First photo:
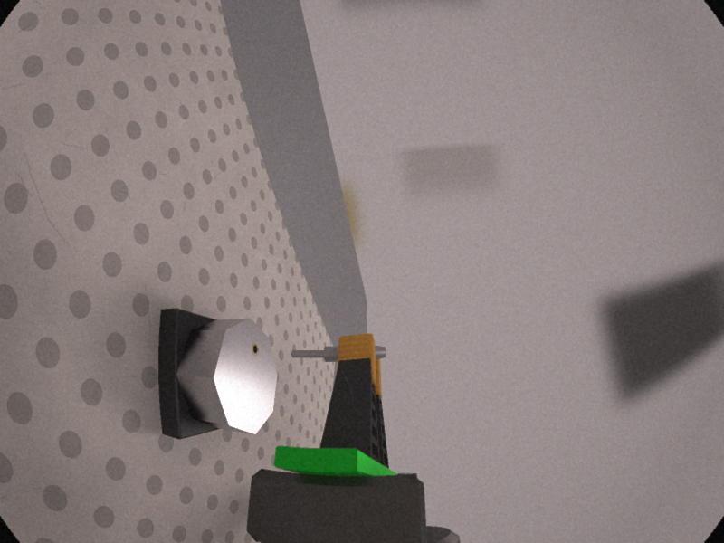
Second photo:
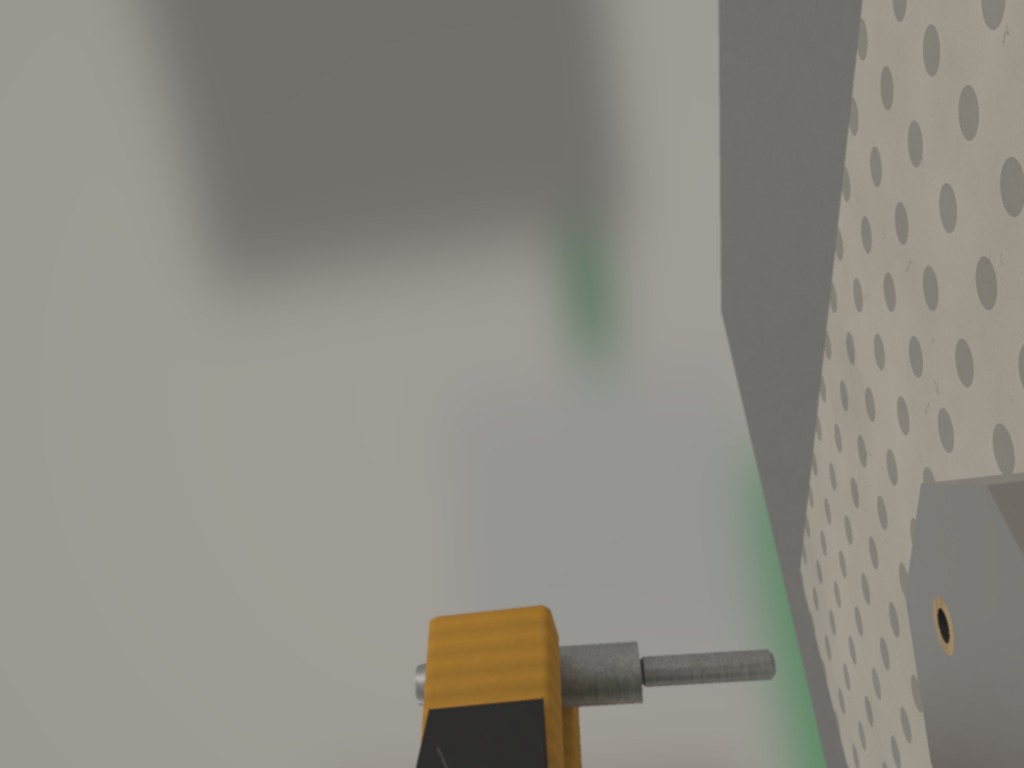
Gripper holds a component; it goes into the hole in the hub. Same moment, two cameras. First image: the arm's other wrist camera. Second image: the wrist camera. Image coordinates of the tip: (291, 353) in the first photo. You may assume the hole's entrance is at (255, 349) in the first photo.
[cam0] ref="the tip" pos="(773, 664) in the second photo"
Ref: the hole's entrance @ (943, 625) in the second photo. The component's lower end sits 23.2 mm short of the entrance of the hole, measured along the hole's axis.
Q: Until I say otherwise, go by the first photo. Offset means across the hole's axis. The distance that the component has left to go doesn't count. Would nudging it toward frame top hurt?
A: No
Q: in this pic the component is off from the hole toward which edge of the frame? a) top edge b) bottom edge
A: b
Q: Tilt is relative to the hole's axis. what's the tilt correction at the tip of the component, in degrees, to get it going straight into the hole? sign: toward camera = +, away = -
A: -3.4°
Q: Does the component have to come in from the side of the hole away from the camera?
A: No
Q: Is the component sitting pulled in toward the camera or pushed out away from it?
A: Pulled in toward the camera, 1.7 mm.
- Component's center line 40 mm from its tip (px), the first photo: (368, 352)
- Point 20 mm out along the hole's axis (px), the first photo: (287, 348)
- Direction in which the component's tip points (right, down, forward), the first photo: [-1.00, 0.06, 0.08]
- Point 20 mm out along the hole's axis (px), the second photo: (792, 639)
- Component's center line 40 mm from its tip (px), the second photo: (478, 681)
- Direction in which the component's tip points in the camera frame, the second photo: [1.00, -0.08, -0.06]
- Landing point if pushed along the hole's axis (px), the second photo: (952, 648)
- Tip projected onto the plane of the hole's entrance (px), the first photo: (253, 354)
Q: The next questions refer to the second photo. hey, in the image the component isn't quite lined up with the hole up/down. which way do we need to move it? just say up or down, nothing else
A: up
